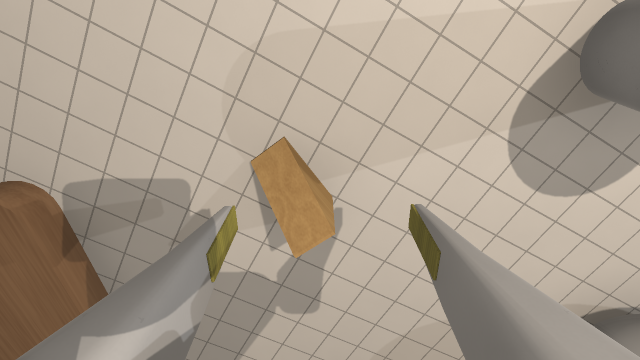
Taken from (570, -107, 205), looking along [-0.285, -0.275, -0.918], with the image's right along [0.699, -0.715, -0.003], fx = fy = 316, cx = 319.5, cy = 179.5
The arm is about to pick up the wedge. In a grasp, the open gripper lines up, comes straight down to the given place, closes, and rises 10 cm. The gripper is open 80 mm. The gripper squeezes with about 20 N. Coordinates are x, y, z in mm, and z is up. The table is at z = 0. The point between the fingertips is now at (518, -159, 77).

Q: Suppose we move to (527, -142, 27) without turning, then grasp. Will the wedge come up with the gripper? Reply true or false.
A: false

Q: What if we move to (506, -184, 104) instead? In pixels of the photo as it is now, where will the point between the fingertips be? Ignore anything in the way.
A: (344, 301)

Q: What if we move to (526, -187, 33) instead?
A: (364, 199)

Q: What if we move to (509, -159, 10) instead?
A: (312, 174)

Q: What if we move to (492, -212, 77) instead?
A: (359, 307)

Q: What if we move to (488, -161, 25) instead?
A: (291, 205)

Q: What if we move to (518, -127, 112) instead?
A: (254, 210)

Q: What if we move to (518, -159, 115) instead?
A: (323, 270)

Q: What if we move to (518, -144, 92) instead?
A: (295, 211)
